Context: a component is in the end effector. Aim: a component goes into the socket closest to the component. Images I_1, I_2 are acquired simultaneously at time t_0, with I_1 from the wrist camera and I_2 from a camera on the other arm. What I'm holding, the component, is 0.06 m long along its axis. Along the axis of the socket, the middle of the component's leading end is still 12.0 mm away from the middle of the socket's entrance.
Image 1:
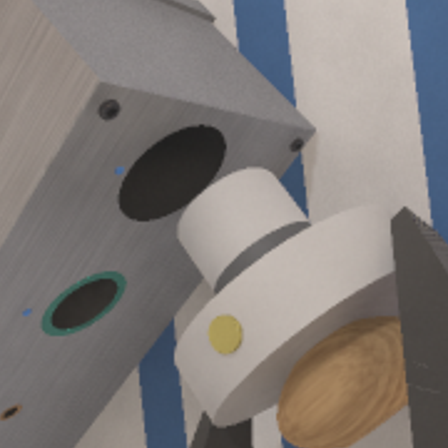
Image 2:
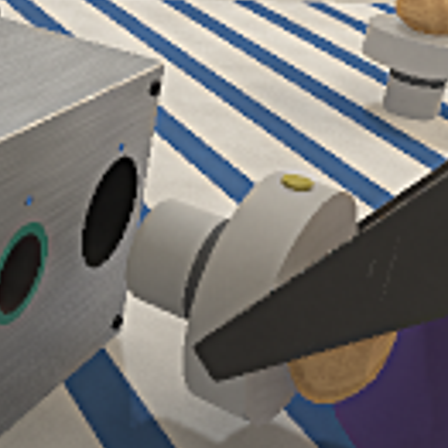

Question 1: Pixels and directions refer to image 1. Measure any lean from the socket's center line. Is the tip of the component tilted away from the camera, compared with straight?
No

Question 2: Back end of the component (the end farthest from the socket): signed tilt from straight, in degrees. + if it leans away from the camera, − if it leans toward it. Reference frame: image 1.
3°
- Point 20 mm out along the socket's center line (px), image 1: (226, 235)
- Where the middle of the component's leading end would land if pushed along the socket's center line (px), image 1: (195, 171)
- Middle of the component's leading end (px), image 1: (225, 205)

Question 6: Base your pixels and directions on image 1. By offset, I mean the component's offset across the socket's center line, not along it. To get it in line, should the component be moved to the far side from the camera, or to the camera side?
To the camera side, 4.6 mm.
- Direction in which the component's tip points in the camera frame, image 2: [-0.80, -0.32, 0.50]

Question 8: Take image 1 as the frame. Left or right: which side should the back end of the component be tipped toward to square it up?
Right
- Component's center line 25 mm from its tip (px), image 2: (243, 284)
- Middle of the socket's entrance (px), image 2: (110, 212)
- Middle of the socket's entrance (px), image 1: (174, 175)
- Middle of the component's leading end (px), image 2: (153, 247)
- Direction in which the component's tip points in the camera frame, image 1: [-0.58, -0.76, 0.30]
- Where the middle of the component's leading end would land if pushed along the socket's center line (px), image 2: (110, 232)

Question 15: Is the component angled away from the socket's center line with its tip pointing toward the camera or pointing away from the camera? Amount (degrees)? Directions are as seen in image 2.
5° away

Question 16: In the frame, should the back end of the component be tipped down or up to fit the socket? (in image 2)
up

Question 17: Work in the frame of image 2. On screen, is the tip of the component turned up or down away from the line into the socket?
up
